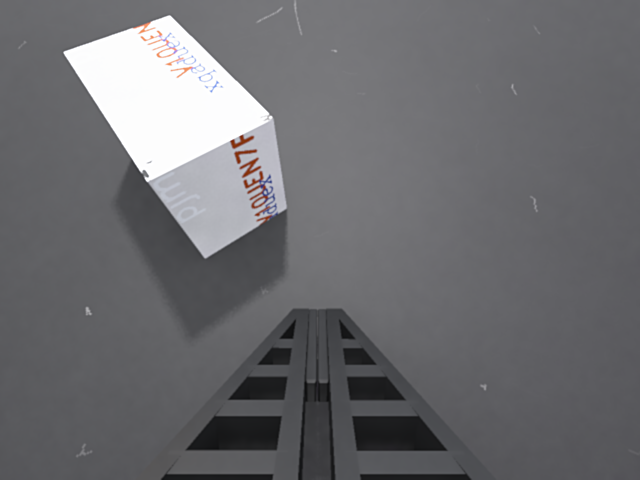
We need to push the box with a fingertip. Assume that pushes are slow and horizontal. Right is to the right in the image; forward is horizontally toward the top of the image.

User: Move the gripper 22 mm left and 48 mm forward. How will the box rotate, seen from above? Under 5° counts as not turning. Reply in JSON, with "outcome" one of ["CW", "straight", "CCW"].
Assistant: {"outcome": "CCW"}
